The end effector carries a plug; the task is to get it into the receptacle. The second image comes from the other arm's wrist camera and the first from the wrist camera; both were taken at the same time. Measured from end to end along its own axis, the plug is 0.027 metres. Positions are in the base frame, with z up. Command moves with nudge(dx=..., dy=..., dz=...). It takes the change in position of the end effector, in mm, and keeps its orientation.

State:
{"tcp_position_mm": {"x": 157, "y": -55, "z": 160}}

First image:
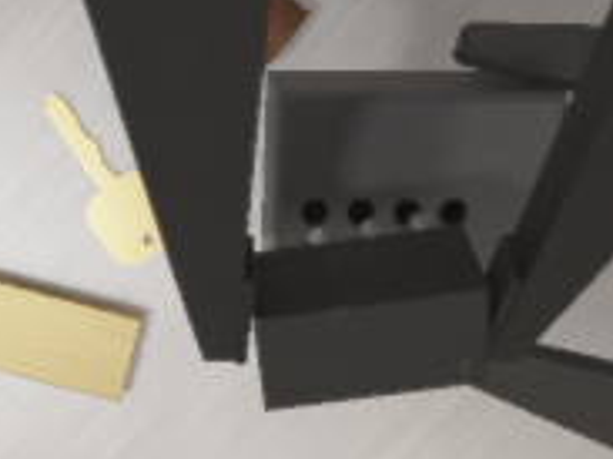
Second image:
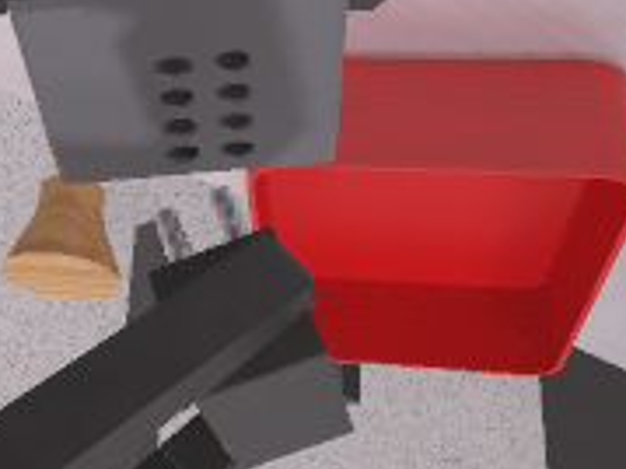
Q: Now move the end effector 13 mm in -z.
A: nudge(dx=0, dy=0, dz=-13)
